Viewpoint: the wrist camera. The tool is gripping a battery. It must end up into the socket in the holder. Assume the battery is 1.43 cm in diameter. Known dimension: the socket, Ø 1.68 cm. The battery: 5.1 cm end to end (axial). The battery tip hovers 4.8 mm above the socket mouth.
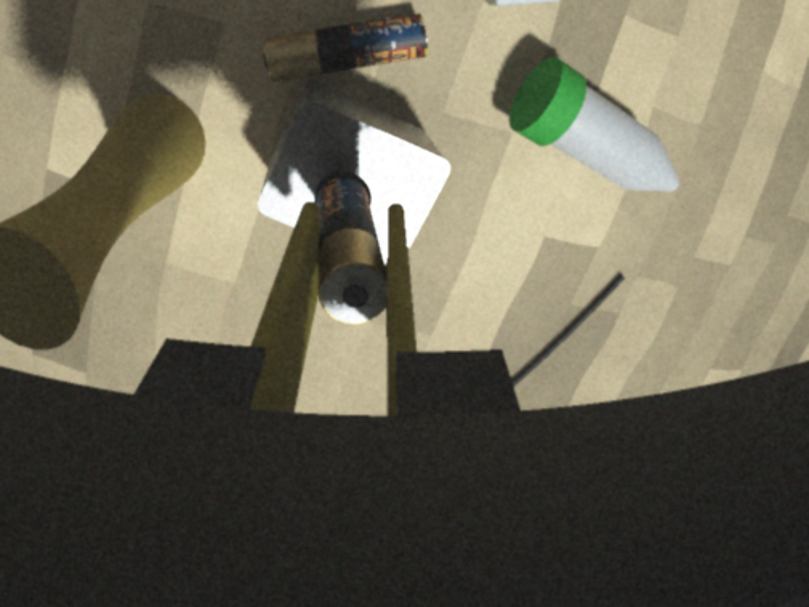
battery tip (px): [343, 201]
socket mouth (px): [343, 199]
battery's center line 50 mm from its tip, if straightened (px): [354, 294]
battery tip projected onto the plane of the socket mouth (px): [342, 195]

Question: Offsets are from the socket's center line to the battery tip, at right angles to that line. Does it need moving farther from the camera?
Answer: Yes.

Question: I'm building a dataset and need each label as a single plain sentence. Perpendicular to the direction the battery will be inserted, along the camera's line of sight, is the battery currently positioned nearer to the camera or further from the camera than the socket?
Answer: It is positioned nearer to the camera.

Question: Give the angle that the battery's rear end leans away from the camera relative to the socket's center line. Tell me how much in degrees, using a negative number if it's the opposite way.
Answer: 0
